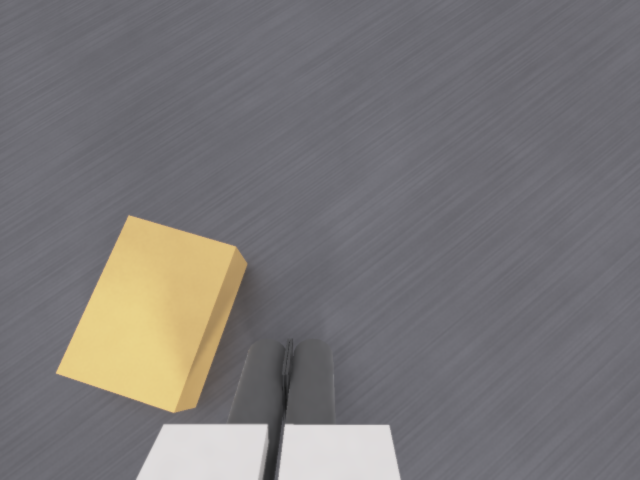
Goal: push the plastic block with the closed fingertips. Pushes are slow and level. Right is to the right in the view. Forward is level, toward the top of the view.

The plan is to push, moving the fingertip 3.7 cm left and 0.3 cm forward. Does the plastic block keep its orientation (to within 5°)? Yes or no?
No

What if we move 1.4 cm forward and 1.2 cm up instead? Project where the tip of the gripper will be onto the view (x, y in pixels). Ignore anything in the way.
(288, 314)

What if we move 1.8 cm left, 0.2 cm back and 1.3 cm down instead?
(238, 371)
